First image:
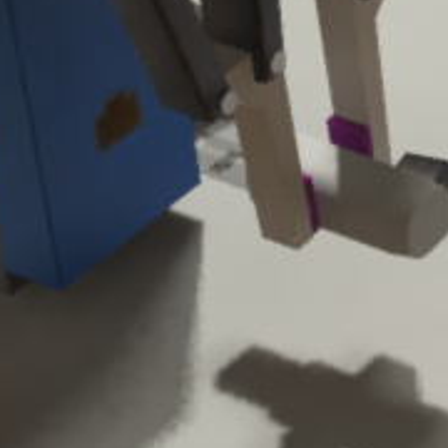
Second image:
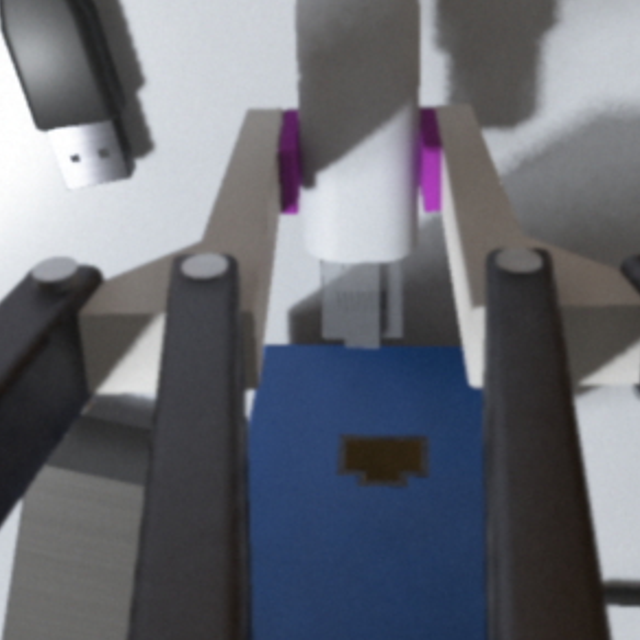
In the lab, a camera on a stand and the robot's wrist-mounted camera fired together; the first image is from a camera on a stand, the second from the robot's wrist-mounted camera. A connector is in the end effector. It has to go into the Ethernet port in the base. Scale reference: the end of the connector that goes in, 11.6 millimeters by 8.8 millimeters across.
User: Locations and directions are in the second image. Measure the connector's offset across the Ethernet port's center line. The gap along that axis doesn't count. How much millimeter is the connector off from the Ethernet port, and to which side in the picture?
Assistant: 3 mm to the left
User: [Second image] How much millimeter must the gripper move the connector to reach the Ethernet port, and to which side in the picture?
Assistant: 3 mm to the right
